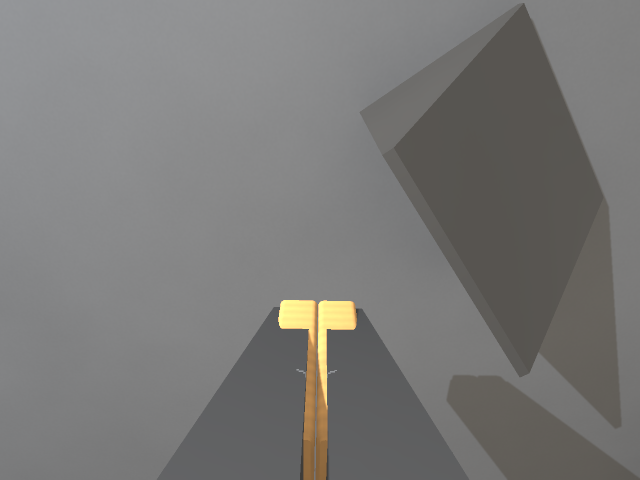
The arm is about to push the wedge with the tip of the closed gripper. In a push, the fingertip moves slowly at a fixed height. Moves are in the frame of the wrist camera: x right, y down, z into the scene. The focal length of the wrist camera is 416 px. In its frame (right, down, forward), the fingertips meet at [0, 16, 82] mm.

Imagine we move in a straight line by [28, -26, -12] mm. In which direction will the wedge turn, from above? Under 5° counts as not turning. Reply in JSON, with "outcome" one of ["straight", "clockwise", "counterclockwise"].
{"outcome": "clockwise"}

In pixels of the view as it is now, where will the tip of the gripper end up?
[482, 182]

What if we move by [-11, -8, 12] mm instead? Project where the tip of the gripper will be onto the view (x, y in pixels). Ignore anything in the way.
[269, 274]

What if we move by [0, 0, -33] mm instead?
[316, 377]

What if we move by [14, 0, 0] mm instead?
[389, 321]
